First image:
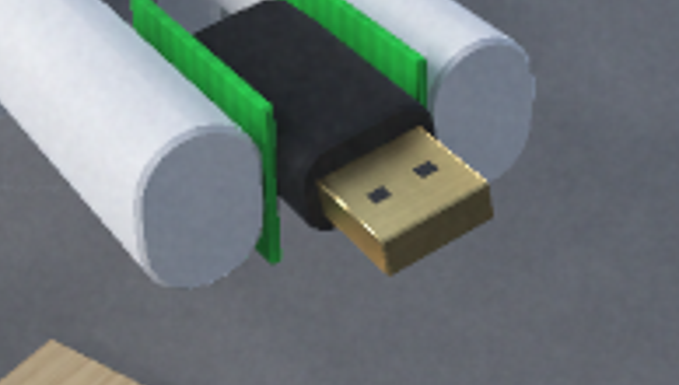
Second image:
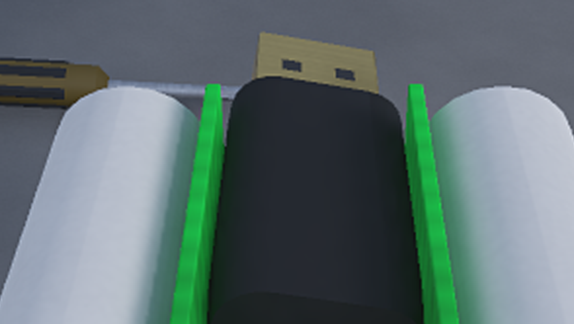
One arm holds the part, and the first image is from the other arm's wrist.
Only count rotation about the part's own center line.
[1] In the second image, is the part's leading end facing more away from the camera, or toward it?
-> Away
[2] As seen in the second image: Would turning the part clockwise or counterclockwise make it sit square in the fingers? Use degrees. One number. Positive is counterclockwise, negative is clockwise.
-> +11
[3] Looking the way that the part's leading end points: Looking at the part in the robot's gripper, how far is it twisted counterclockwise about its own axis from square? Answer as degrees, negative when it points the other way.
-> -11
